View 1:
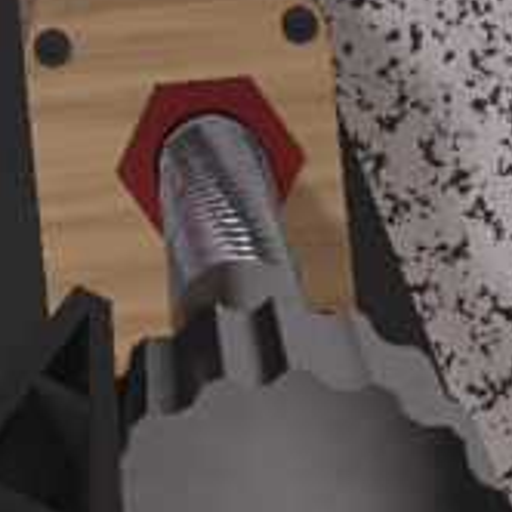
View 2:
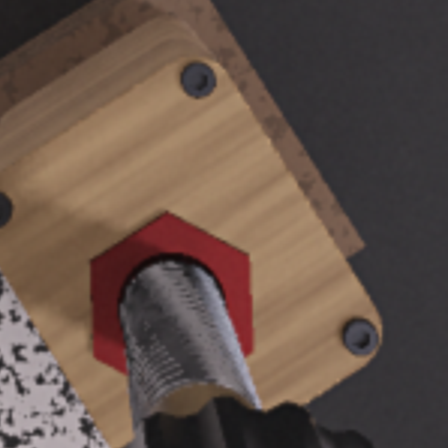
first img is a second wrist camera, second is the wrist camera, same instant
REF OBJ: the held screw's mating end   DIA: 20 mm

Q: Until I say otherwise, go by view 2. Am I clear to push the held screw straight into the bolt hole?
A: Yes. It's lined up and straight, so push it straight in.
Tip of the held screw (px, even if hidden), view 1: (212, 166)
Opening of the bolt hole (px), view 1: (210, 165)
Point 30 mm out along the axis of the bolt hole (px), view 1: (222, 233)
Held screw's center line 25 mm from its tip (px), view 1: (222, 222)
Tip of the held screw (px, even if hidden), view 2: (172, 311)
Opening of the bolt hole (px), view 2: (171, 307)
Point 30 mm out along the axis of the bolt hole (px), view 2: (185, 365)
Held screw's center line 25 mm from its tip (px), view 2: (183, 359)
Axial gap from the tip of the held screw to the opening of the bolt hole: 1 mm
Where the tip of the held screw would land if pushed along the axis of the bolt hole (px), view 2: (171, 309)
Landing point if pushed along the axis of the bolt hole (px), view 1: (211, 163)
